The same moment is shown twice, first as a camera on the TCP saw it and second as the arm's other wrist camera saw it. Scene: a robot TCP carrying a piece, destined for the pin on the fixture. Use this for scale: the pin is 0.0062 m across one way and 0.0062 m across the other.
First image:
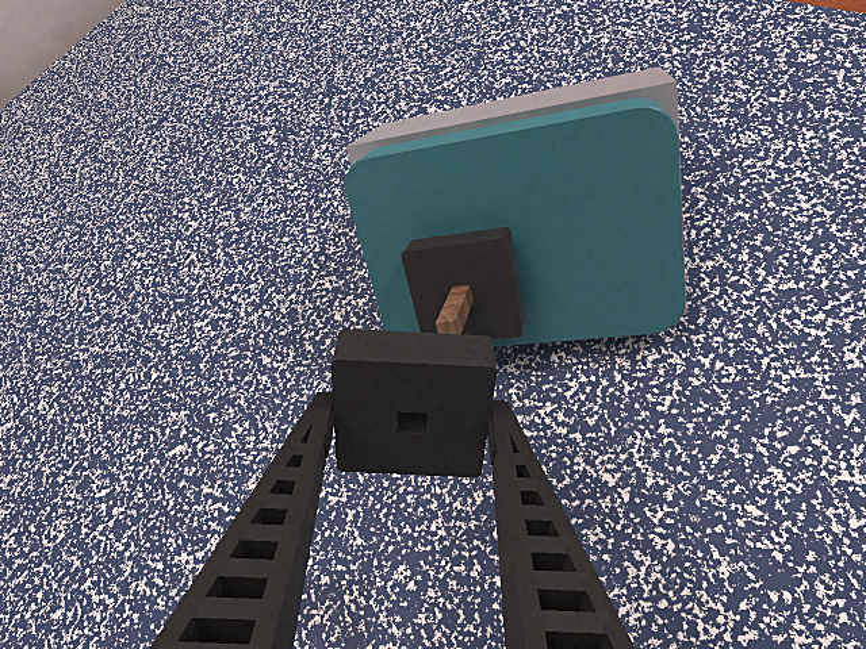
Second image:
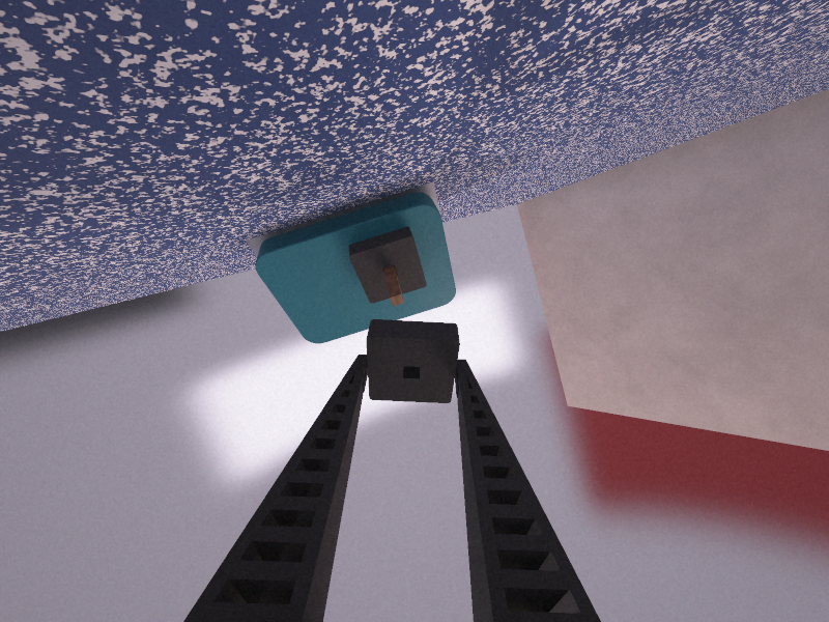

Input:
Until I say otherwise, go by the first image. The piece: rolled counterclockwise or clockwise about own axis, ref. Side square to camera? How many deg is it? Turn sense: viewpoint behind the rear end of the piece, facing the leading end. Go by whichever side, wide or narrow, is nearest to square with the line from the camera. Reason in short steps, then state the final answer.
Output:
Across its leading end, its midline runs from [340, 386] to [485, 393]
Square to the camera, that would run from [340, 386] to [485, 393]
So it's rolled about 0°
Answer: 0 deg

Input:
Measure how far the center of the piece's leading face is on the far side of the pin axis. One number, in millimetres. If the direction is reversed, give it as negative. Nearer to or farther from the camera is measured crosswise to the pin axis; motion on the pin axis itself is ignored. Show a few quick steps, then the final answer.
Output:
The first image: leading end at [413, 389], pin at [447, 331]
The second image: leading end at [412, 353], pin at [397, 300]
Let g be the gap along the axis, d the offset away from the first image's camera, and s the offset to the right in the first image
s ≈ -2.3 mm
In the first image it looks 17.0 mm out along the axis: 0.52 g + 0.86 d + 0.01 s = 17.0
In the second image it looks 24.7 mm out along the axis: 0.64 g - 0.69 d - 0.34 s = 24.7
Solving: g = 35.5 mm, d = -1.7 mm
Answer: -1.7

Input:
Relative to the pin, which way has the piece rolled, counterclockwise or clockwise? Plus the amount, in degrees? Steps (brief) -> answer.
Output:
Across its leading end, its midline runs from [340, 386] to [485, 393]
Matched to the pin, that would run from [344, 401] to [484, 377]
So it's rolled about 17° clockwise
Answer: Clockwise, 17 deg

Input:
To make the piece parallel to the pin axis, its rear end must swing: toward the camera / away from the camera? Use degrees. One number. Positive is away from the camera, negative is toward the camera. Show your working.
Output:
Leading end at [413, 389]
10 mm back along its center line: [411, 417]
If it were straight, that would be at [402, 413]
The difference has a component of 1.4 px away from the camera
At about 3.25 px/mm, that's 1.4 / 3.25 = 0.4 mm
Its rear end leans asin(0.4 / 10) = 2° that way, so its leading end points toward the camera
Answer: -2

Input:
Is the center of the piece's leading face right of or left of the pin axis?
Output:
Left

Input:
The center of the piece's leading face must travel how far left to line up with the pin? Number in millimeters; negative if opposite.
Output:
-2.3
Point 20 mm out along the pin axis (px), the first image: [433, 365]
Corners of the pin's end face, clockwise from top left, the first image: [435, 323], [455, 321], [459, 339], [439, 340]
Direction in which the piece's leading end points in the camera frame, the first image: [0.01, -0.57, 0.82]
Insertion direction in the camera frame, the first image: [0.22, -0.45, 0.86]
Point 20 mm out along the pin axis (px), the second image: [403, 326]
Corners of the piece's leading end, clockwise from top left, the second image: [370, 318], [458, 322], [449, 383], [372, 380]
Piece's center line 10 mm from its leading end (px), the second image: [411, 369]
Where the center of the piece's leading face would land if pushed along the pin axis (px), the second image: [400, 303]
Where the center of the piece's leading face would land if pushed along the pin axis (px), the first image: [442, 324]
